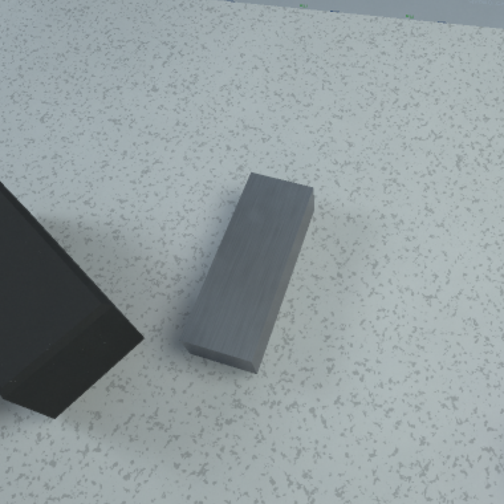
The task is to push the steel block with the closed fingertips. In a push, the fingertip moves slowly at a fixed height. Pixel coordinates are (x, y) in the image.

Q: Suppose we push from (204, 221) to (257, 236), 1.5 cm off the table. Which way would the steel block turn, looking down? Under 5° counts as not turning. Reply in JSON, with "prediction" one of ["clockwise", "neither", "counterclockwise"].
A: {"prediction": "clockwise"}
